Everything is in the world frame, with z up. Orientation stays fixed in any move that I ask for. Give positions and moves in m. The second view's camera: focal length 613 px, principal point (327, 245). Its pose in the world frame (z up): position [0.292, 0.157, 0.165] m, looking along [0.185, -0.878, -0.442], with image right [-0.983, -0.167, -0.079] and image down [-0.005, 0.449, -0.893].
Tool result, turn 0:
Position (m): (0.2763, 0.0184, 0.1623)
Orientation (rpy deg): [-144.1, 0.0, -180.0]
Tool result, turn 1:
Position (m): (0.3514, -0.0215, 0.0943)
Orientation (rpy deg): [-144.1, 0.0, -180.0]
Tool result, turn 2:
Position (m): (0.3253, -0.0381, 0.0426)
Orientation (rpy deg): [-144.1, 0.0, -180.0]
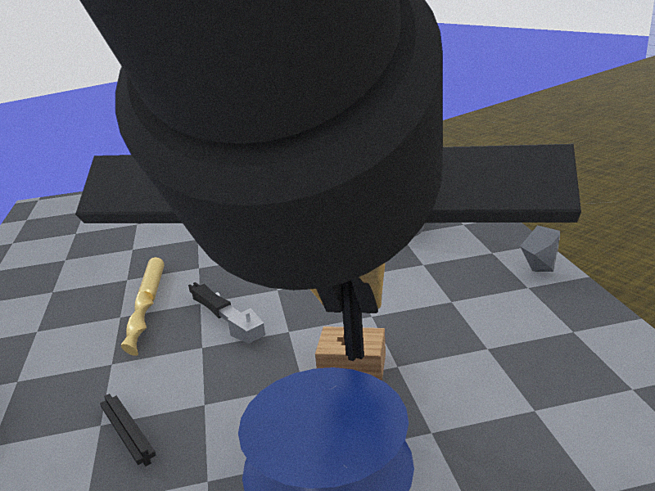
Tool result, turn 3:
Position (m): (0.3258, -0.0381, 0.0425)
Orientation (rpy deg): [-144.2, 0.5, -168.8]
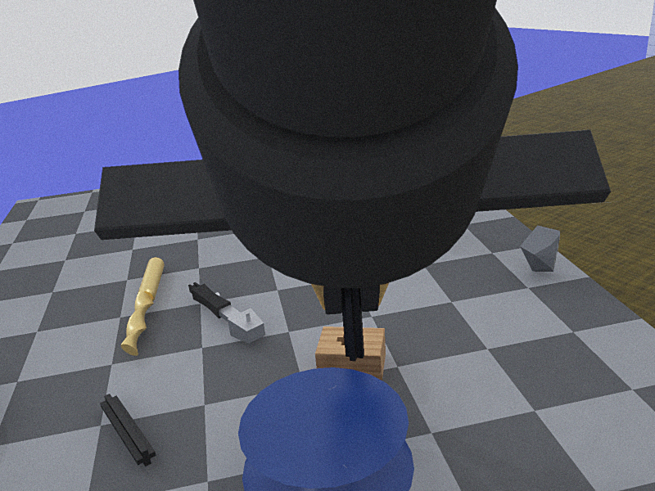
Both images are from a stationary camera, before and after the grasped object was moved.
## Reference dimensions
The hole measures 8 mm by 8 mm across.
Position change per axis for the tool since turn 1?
(-0.0256, -0.0166, -0.0518)
